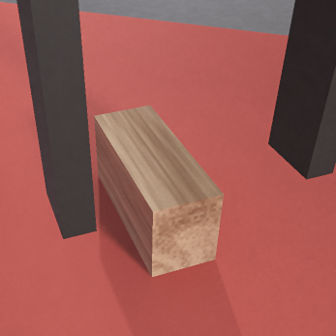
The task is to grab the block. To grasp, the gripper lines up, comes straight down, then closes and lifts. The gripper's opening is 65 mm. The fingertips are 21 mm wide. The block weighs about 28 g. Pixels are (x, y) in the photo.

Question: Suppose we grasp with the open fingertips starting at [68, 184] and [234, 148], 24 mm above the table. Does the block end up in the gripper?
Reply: Yes
